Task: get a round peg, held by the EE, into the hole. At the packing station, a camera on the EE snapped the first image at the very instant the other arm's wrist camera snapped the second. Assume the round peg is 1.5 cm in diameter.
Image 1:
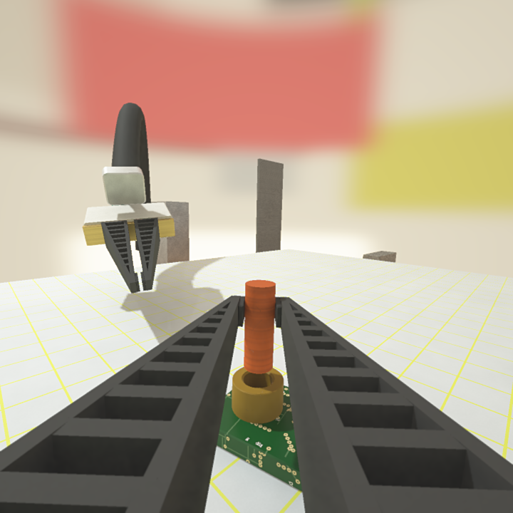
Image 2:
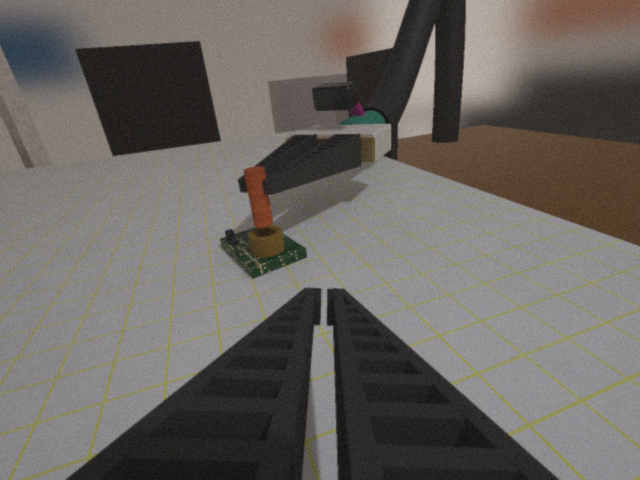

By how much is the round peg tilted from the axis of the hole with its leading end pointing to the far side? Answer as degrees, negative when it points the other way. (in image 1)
0
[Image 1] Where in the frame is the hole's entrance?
(258, 377)
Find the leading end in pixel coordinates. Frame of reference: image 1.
(258, 365)
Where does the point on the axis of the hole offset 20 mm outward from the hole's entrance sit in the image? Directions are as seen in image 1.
(258, 341)
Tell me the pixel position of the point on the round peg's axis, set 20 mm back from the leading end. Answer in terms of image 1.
(259, 328)
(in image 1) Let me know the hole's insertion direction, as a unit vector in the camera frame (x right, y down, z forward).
[-0.02, 0.99, 0.15]
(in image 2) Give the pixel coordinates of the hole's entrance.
(265, 232)
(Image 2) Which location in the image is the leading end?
(263, 223)
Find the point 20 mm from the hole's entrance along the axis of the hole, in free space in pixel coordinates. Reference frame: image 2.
(260, 208)
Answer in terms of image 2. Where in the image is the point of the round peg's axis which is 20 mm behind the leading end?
(259, 199)
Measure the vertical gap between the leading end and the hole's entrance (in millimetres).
7.0 mm
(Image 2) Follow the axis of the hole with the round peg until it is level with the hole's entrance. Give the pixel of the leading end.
(265, 232)
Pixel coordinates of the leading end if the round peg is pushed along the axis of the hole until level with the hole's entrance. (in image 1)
(258, 378)
